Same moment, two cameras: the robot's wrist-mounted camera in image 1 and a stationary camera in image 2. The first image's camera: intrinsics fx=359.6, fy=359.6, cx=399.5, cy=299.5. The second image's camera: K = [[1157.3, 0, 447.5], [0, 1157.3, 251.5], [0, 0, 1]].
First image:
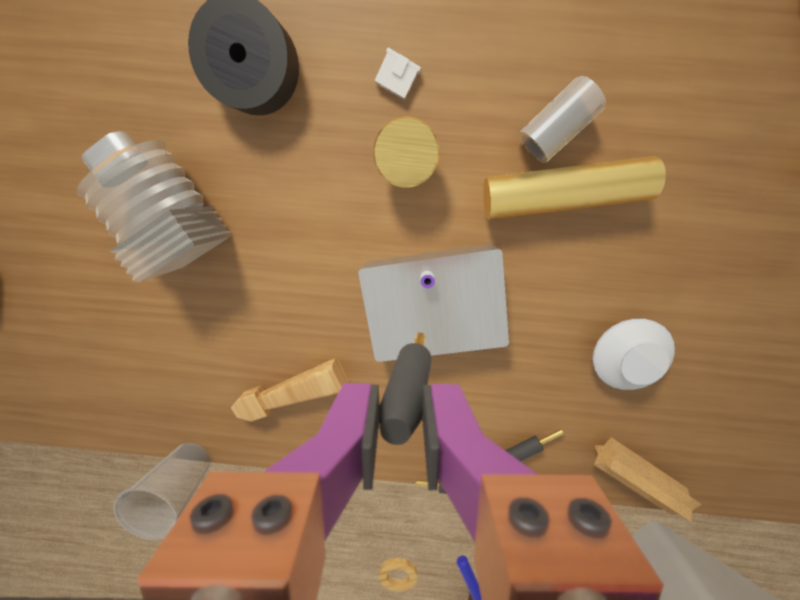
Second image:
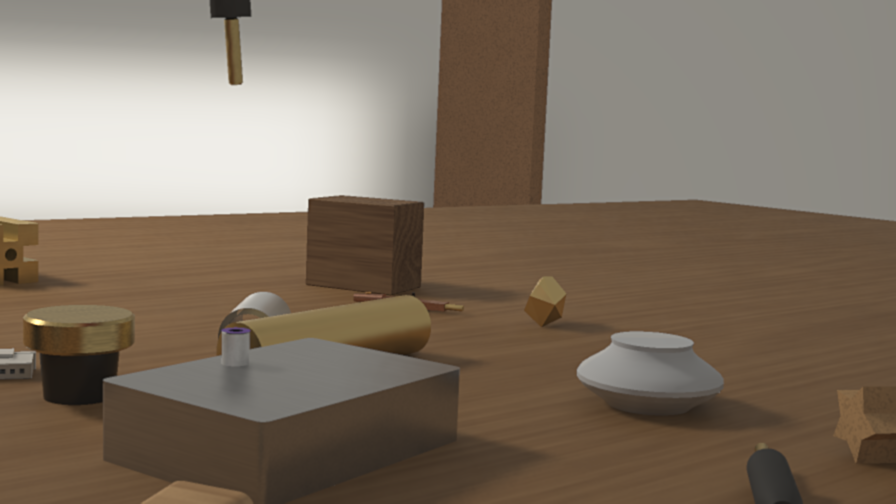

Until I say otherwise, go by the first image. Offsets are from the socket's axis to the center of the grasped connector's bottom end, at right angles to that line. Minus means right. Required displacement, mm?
-4.3 mm

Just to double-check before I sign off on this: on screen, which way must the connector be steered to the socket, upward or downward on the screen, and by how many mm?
Upward, 3.6 mm

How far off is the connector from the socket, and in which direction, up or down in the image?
3.6 mm down

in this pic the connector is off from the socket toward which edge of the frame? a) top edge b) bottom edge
b

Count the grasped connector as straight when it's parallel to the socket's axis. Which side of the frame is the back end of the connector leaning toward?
Left
